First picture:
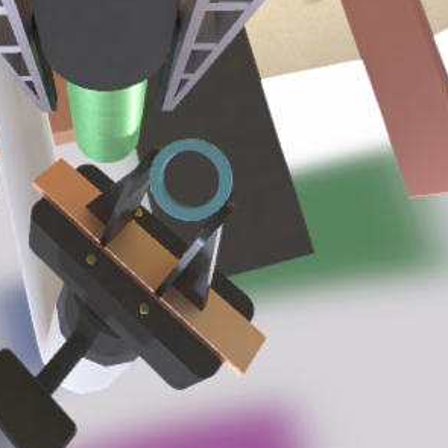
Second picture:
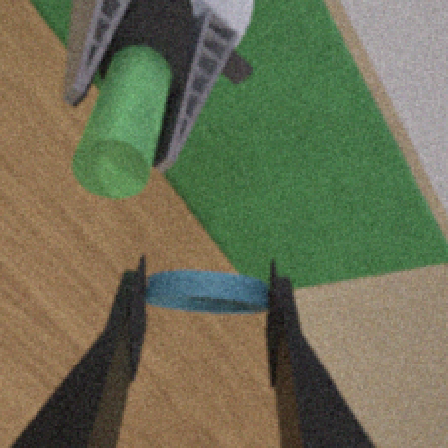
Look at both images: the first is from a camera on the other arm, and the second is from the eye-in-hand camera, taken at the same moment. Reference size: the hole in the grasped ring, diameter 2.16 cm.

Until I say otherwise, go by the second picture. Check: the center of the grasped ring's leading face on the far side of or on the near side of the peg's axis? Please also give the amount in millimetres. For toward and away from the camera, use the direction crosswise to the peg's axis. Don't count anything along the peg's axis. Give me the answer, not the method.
10 mm to the far side

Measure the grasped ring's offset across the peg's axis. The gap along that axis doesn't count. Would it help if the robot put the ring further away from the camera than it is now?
No
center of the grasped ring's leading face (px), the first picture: [188, 179]
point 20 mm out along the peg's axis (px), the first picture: [107, 155]
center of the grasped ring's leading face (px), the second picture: [207, 282]
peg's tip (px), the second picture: [110, 170]
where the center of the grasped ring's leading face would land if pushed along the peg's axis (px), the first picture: [201, 155]
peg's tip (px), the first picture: [106, 133]

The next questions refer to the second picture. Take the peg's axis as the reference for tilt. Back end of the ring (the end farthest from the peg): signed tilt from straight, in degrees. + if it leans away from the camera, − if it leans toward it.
30°

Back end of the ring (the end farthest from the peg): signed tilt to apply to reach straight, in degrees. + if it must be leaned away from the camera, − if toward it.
-30°
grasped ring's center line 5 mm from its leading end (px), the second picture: [206, 303]
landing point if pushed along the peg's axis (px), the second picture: [212, 214]
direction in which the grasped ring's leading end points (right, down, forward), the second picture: [0.07, -0.92, 0.37]
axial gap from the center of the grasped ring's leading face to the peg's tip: 25 mm
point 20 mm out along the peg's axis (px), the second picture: [94, 222]

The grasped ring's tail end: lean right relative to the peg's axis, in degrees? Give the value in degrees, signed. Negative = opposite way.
4

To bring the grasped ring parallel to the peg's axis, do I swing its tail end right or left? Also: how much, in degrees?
4° left
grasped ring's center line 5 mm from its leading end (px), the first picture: [191, 178]
